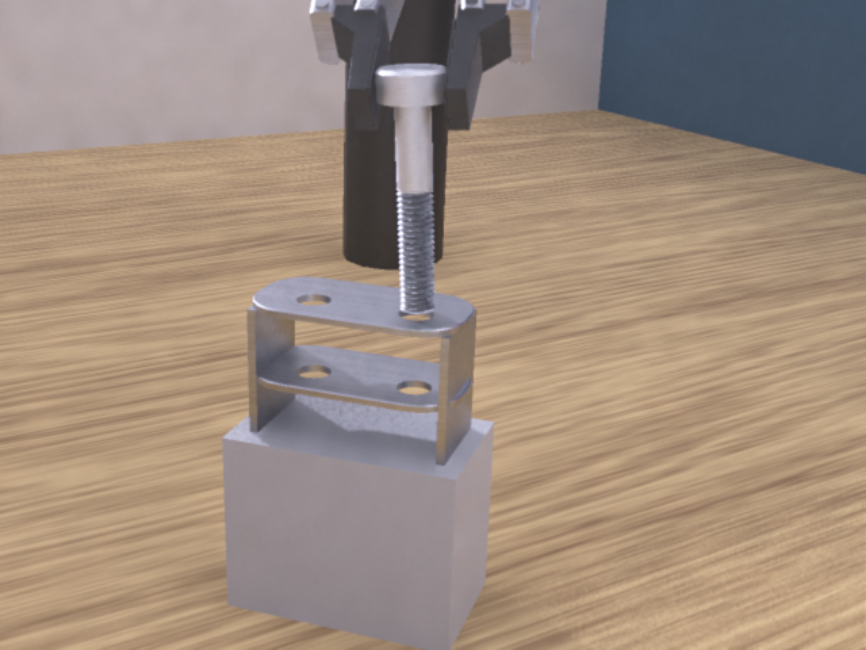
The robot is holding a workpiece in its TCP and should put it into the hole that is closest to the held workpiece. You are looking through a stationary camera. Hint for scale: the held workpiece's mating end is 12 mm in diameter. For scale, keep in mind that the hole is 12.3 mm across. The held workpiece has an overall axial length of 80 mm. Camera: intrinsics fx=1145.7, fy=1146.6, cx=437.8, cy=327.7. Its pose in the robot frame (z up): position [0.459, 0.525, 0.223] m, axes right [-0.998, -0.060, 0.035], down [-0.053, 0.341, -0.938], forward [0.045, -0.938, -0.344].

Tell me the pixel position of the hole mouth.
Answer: [416, 314]
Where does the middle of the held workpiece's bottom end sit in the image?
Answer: [418, 309]
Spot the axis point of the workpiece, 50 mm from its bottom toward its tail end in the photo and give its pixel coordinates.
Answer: [414, 161]
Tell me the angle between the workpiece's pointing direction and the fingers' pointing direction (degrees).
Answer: 57 deg
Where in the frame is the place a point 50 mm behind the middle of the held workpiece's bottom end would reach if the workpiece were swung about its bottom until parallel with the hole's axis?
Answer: [422, 161]
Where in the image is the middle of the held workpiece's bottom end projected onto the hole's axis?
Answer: [416, 309]
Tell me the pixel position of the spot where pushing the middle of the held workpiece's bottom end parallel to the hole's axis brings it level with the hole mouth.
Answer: [418, 313]
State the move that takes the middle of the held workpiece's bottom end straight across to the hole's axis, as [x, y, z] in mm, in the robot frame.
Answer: [0.5, 0.7, 0.0]
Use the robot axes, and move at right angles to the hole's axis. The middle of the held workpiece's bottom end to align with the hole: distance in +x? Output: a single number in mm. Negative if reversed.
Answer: 0.5
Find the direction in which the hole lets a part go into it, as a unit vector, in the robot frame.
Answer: [0.00, 0.00, -1.00]
